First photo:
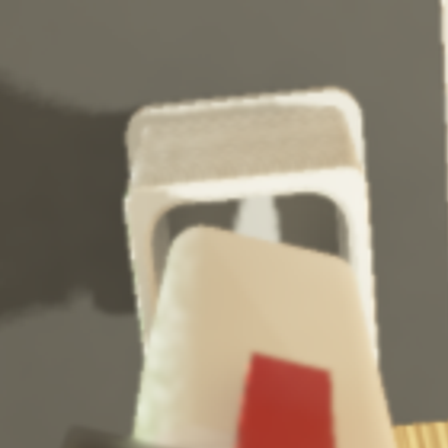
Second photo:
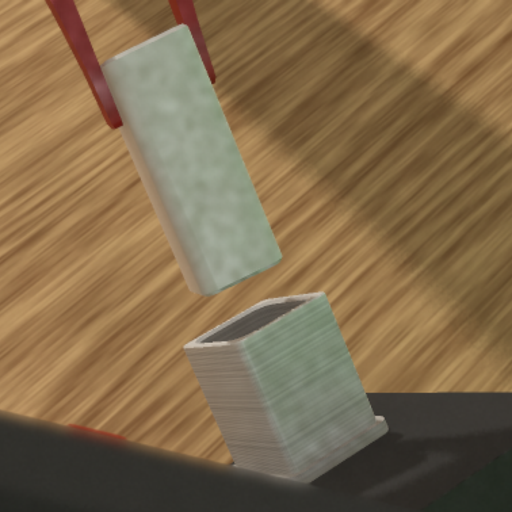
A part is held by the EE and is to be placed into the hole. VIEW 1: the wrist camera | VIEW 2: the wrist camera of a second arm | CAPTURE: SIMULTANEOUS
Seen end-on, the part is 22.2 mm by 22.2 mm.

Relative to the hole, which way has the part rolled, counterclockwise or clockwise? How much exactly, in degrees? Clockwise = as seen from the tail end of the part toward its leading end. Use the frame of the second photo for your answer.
19.2° clockwise
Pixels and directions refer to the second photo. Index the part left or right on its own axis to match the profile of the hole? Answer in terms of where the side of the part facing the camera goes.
right
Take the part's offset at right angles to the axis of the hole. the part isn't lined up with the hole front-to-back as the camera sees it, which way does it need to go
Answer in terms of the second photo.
back, away from the camera
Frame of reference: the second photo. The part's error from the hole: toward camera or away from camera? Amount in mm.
Toward camera, 0.7 mm.
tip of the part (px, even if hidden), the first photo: (249, 328)
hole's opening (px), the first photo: (255, 295)
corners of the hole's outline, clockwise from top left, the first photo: (145, 209), (345, 189), (359, 377), (169, 395)
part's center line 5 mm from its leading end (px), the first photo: (249, 343)
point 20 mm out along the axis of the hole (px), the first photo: (257, 350)
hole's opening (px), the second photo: (251, 319)
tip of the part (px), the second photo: (236, 277)
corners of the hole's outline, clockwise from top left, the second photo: (191, 342), (262, 302), (314, 295), (240, 338)
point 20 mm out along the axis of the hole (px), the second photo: (221, 248)
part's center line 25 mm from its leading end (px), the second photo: (197, 185)
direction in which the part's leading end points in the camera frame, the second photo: [0.42, 0.87, 0.26]
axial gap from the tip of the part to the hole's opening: 11.7 mm
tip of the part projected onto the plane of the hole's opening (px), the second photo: (254, 319)
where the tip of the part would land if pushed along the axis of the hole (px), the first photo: (248, 297)
